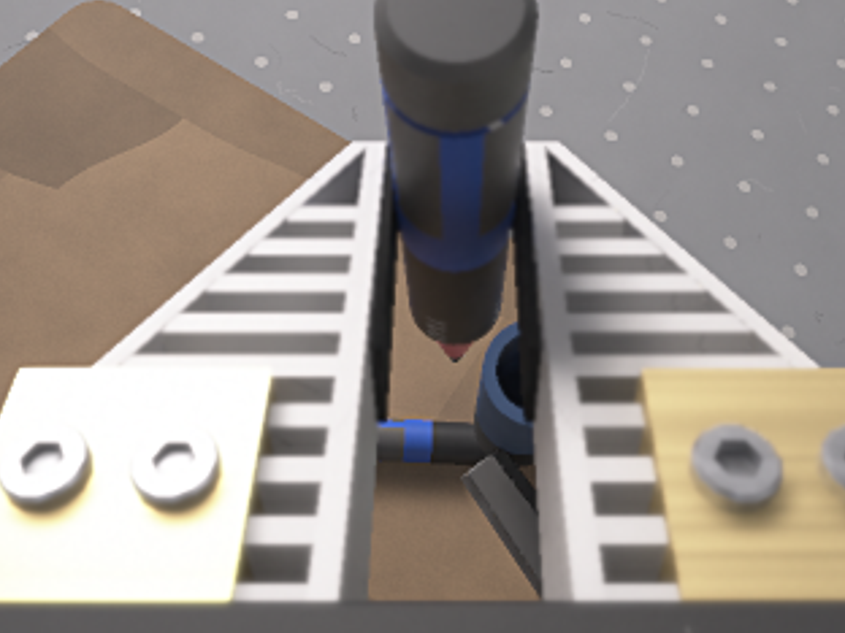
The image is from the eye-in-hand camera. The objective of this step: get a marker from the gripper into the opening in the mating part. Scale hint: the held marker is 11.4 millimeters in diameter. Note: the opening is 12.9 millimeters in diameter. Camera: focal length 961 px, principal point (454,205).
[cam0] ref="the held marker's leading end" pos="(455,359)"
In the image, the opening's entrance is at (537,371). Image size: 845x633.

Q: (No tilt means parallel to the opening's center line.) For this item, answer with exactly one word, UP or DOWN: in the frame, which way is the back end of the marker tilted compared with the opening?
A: UP

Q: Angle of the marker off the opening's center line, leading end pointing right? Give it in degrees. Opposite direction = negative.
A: 0.8
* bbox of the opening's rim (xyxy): [495, 331, 578, 412]
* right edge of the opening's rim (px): (578,371)

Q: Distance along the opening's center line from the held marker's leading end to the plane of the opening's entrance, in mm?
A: Hard to tell when looking along the axis: roughly 0 to 13 mm. A side view would help.
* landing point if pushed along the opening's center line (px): (454,371)
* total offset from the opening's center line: 12.9 mm
